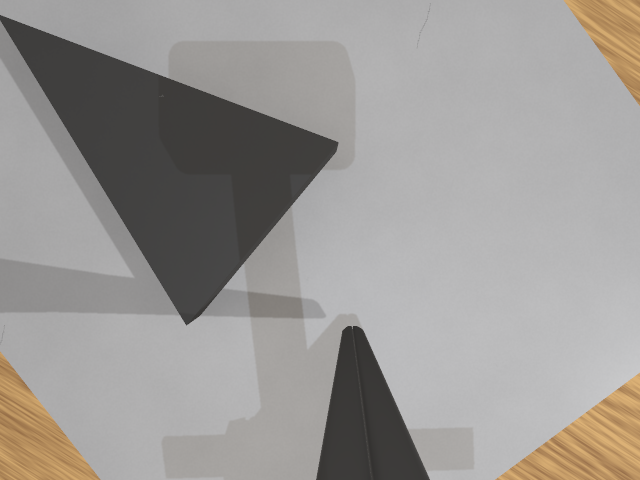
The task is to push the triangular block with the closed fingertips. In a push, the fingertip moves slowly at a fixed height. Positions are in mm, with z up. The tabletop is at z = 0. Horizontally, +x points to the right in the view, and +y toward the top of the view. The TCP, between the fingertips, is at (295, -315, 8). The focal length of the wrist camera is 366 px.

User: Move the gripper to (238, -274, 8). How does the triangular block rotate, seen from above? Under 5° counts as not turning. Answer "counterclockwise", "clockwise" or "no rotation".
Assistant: clockwise

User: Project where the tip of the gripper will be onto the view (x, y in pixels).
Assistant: (166, 197)

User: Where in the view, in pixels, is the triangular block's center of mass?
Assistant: (182, 165)

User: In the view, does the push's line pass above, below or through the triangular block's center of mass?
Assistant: Below it

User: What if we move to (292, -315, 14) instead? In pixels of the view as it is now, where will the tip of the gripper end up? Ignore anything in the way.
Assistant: (343, 337)
